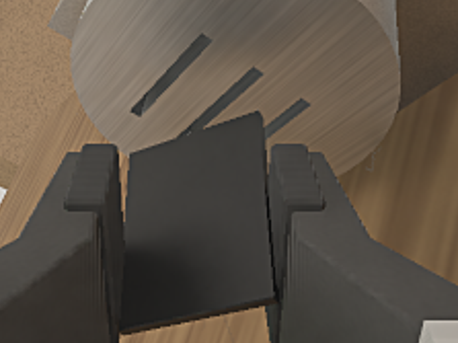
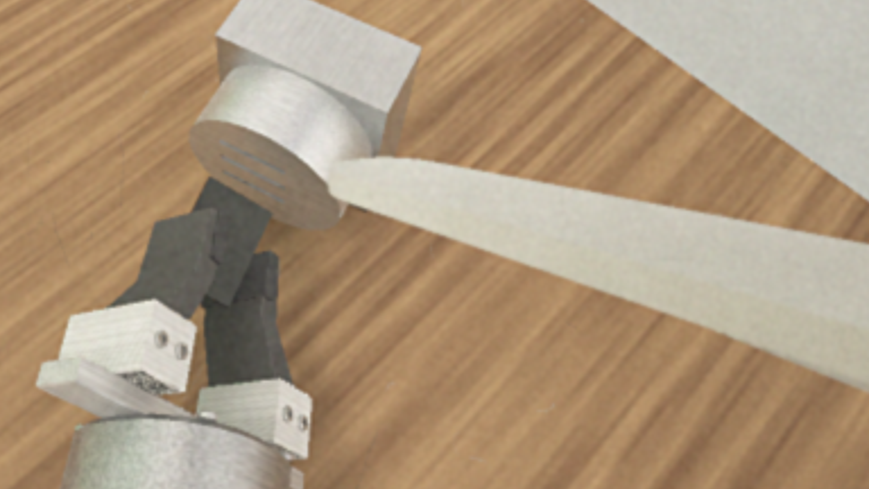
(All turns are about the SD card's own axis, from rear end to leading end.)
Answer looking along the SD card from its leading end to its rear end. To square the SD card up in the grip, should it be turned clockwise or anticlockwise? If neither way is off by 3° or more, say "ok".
anticlockwise
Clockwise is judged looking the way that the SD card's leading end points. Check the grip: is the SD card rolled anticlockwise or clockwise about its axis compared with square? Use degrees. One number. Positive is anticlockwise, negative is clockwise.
27.6
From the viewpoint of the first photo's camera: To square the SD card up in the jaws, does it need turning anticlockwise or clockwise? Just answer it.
clockwise
